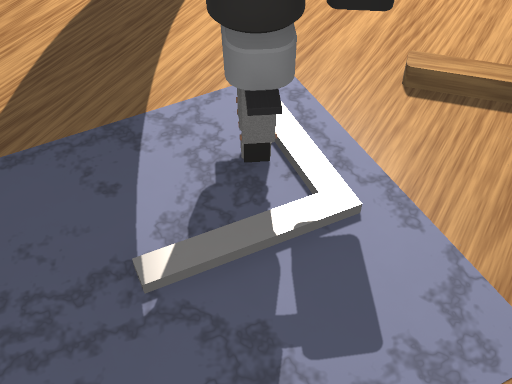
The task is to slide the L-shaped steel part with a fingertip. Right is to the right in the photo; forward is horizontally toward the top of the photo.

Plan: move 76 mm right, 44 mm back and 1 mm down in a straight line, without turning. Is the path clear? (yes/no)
no
